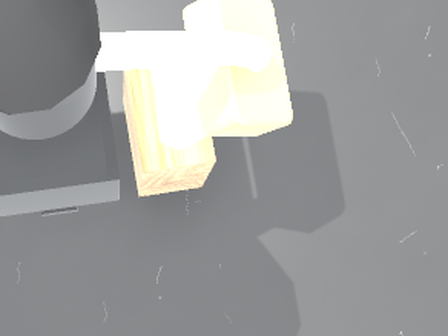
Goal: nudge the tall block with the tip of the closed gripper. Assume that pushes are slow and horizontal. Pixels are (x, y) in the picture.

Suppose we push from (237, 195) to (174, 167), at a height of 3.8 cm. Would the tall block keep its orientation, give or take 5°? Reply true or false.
false
